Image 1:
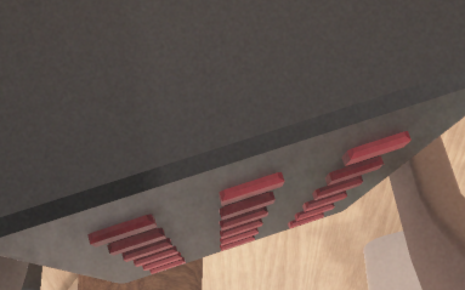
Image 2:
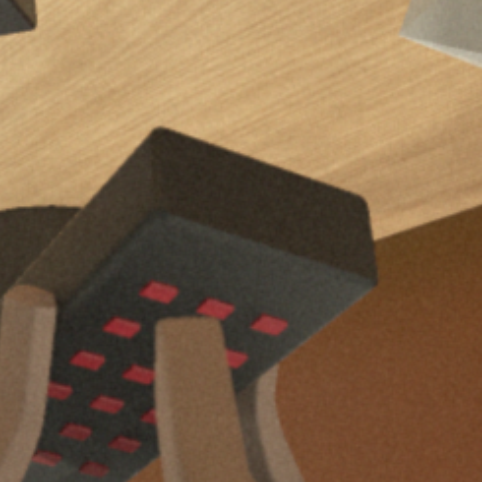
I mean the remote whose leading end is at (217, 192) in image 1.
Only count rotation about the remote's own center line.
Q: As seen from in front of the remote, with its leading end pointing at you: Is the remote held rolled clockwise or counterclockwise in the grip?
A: clockwise
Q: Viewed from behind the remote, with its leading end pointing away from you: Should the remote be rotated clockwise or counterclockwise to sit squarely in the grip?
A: clockwise
